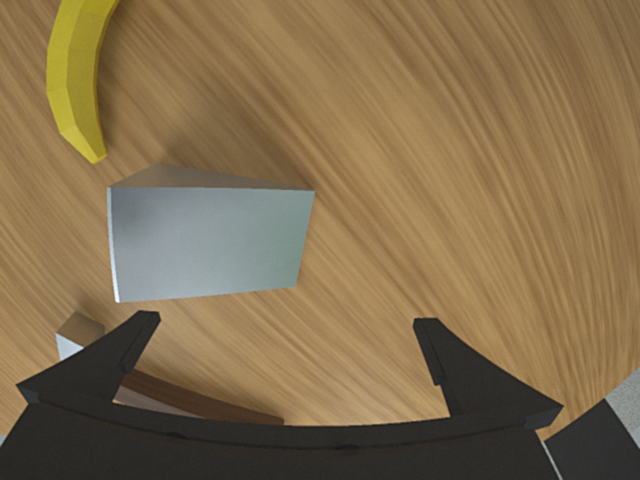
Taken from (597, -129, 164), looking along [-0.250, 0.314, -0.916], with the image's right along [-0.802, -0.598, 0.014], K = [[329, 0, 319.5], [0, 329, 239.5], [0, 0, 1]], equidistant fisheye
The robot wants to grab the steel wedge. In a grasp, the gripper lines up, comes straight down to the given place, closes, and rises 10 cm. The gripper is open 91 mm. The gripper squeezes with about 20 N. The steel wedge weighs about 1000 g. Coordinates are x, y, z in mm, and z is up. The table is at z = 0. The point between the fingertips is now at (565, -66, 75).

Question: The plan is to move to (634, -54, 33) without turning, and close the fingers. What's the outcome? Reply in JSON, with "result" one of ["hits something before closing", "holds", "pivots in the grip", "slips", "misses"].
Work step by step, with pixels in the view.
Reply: Open fingertips: (78, 204) and (248, 200)
Their height above the table: 33 mm
Way in: clear.
The fingers overlap it by 17 mm from their tips.
They meet a corner or a slope.
That's too steep for friction to hold.
Answer: {"result": "slips"}

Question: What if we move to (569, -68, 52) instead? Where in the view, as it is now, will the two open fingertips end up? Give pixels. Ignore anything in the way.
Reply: (174, 277) and (394, 281)

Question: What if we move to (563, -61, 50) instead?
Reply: (182, 292) and (393, 296)

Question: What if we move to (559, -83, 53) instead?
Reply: (209, 263) and (436, 265)

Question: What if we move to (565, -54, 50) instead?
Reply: (172, 299) and (379, 305)

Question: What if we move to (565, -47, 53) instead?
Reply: (164, 314) and (368, 321)

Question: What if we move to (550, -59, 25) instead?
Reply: (217, 281) and (398, 283)

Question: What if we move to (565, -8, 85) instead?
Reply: (116, 404) and (314, 427)

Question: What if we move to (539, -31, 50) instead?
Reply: (201, 357) and (387, 361)
